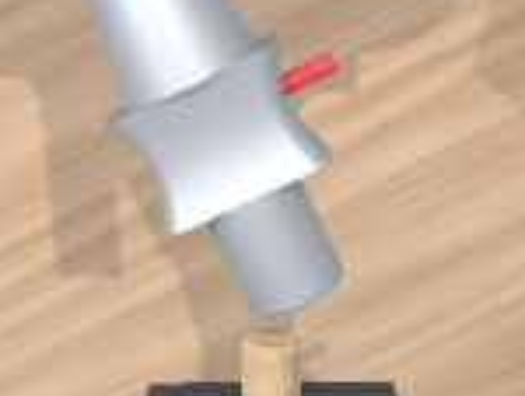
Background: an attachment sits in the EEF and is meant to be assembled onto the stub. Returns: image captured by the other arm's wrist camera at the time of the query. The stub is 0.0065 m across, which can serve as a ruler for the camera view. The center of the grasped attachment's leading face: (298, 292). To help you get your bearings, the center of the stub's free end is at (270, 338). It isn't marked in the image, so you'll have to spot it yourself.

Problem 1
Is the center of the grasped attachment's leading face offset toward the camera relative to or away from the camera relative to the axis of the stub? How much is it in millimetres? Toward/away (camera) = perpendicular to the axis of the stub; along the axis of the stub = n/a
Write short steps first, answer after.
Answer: Leading end at (298, 292), stub at (270, 338)
Gap along the axis ≈ 5.5 mm
Pushed straight on, it lands at (298, 340)
Its miss has a component of 2.3 px toward the camera
Scale that way ≈ 3.97 px/mm
Offset = 2.3 / 3.97 = 0.6 mm
Answer: 0.6 mm toward
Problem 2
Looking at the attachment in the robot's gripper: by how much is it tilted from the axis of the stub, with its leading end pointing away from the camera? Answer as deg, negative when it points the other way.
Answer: -4
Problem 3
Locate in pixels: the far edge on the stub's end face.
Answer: (271, 328)
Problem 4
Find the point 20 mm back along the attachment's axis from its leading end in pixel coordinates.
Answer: (213, 121)
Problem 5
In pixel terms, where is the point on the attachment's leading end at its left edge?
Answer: (253, 313)
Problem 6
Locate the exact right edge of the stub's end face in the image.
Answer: (293, 338)
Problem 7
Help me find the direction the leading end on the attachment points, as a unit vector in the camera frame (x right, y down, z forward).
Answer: [0.43, 0.86, 0.27]
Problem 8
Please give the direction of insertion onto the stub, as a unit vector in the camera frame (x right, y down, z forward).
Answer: [0.01, 0.93, 0.37]
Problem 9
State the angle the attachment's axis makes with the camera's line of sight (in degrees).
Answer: 73
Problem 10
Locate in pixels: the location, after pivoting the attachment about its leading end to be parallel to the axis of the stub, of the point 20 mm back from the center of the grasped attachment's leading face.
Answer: (299, 104)
